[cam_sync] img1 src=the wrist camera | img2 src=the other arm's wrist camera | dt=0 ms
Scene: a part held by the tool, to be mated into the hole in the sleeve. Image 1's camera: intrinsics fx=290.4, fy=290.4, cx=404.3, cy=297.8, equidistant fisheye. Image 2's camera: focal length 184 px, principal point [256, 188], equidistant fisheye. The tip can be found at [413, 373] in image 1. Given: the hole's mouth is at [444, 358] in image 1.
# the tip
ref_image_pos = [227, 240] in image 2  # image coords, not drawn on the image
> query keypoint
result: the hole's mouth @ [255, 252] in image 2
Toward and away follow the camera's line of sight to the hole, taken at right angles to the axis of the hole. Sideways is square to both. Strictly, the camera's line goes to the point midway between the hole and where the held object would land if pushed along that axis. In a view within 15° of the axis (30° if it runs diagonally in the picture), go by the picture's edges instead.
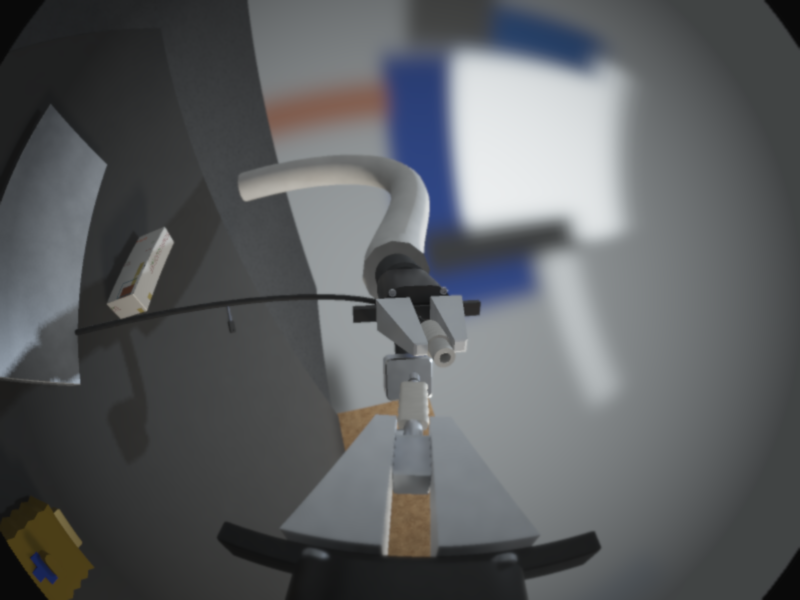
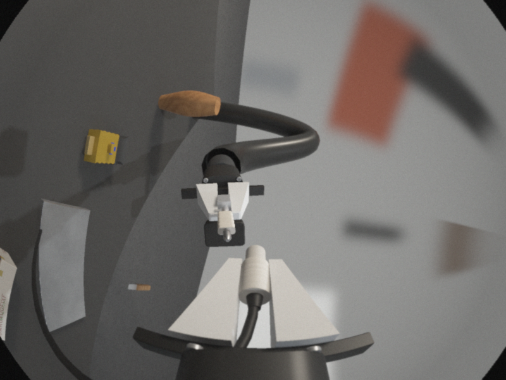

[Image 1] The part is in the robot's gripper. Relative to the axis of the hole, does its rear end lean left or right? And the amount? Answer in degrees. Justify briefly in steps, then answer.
Tip at [413, 373]
50 mm back along its center line: [412, 461]
If it were straight, that would be at [445, 458]
The difference has a component of 31.0 px left
At about 3.25 px/mm, that's 31.0 / 3.25 = 9.5 mm
Its rear end leans asin(9.5 / 50) = 11° that way, so its tip points right
So: 11 deg left
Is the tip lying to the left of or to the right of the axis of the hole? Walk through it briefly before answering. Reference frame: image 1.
Tip at [413, 373], hole at [444, 358]
Gap along the axis ≈ 7.8 mm
Pushed straight in, it lands at [410, 364]
Its miss has a component of 33.9 px left
Scale that way ≈ 2.13 px/mm
Offset = 33.9 / 2.13 = 15.9 mm
So: left
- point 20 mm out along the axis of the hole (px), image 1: [458, 381]
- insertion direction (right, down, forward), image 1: [-0.17, -0.31, 0.94]
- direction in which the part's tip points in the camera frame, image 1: [0.04, -0.32, 0.95]
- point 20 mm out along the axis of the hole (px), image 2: [255, 232]
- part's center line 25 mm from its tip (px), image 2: [225, 219]
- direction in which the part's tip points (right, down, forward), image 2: [0.20, 0.35, -0.92]
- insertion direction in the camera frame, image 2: [-0.01, 0.34, -0.94]
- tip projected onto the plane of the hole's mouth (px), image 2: [225, 248]
